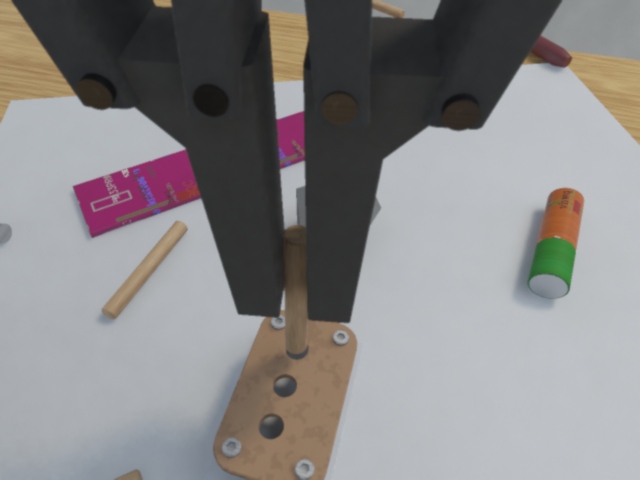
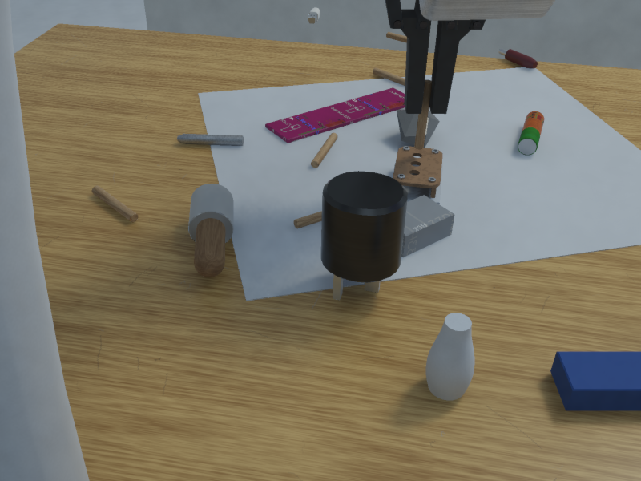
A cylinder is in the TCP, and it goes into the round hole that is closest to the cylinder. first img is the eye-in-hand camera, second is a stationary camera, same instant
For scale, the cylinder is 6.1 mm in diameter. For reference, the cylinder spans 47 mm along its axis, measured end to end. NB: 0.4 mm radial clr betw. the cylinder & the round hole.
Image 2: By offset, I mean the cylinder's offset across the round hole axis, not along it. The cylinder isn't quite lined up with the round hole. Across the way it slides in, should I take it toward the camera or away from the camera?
away

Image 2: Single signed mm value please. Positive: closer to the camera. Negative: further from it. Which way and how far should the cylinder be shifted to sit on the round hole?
-2.4

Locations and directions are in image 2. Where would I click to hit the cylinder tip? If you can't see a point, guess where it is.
(418, 147)

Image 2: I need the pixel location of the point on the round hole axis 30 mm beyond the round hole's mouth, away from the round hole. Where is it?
(421, 115)

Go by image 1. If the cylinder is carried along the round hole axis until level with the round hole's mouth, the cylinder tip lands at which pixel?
(296, 356)

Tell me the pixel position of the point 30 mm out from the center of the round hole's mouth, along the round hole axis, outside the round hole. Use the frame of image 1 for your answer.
(295, 292)

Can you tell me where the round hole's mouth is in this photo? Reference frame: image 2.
(417, 155)

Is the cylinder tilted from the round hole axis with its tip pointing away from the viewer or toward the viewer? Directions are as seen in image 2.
toward

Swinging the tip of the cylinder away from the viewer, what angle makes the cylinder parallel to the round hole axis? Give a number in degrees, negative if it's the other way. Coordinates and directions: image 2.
2

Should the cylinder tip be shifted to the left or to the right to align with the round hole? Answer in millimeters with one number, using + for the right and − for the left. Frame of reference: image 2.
-0.5

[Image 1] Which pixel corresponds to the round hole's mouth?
(297, 349)

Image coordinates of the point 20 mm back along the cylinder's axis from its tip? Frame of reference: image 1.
(296, 305)

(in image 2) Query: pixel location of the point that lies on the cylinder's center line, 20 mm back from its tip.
(422, 120)

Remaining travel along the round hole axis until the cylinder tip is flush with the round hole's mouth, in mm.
7.2 mm

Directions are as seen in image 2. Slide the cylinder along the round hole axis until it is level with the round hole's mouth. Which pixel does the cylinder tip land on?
(417, 157)

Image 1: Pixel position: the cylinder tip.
(296, 345)
